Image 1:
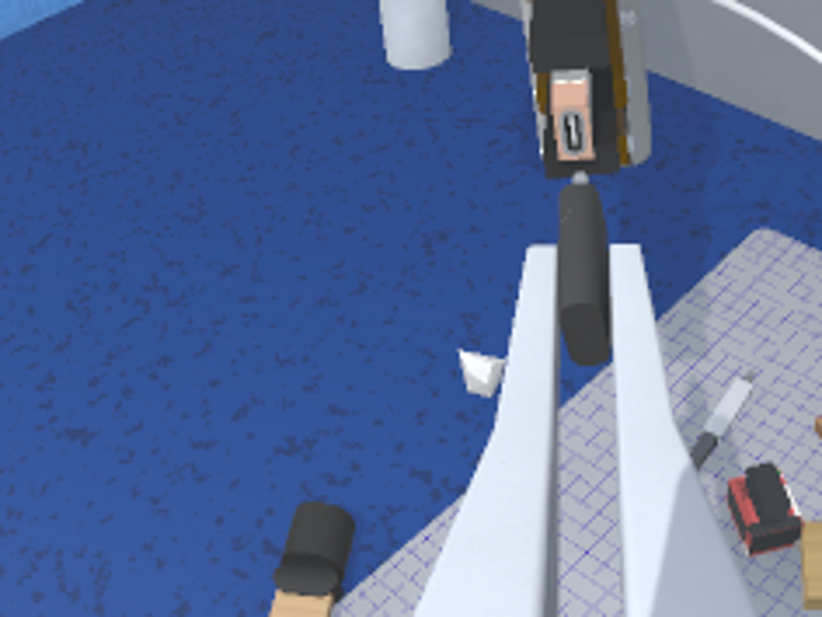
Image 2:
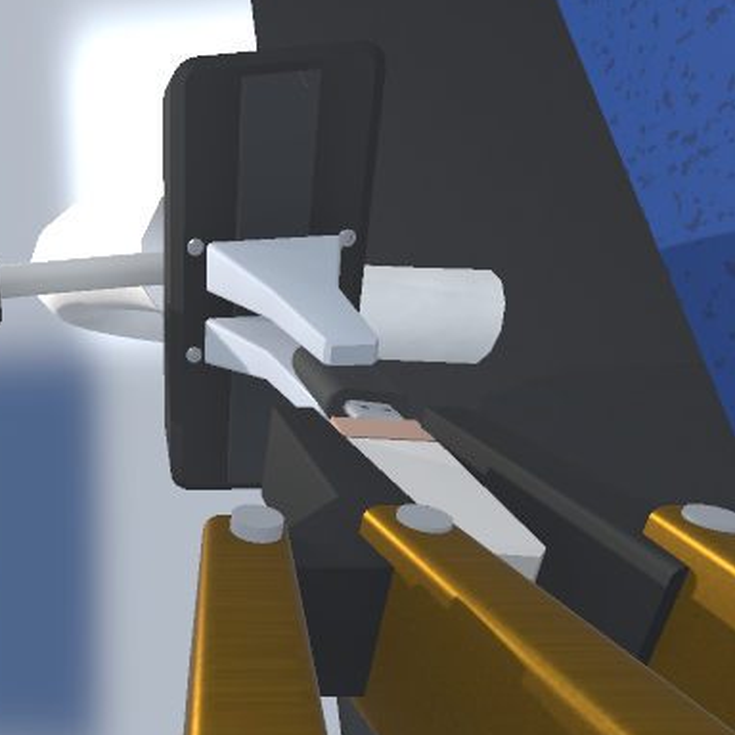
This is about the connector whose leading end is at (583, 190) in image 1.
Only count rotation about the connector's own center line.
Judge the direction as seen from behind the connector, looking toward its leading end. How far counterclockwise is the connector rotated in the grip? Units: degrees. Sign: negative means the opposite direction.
+9
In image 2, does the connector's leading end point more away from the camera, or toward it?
toward
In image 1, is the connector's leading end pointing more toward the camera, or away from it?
away
